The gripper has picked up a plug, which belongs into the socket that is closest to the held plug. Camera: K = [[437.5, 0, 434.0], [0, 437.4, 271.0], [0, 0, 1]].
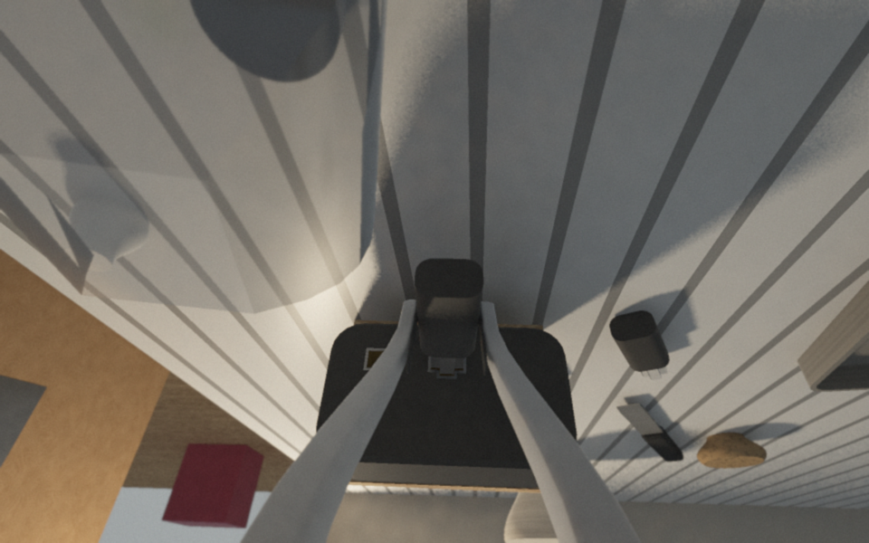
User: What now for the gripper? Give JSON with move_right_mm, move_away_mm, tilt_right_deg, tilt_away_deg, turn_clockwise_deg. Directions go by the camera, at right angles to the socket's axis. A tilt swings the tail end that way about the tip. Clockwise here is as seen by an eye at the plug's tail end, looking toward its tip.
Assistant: {"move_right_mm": 0.0, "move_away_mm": 0.0, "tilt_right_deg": 0, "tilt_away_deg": 0, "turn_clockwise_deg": 0}
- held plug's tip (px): (447, 359)
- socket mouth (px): (447, 361)
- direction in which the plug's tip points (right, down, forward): [0.01, 0.58, 0.81]
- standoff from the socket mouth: 1 mm
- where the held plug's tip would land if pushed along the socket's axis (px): (447, 361)
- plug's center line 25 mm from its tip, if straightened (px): (448, 326)
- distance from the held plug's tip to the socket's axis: 0 mm
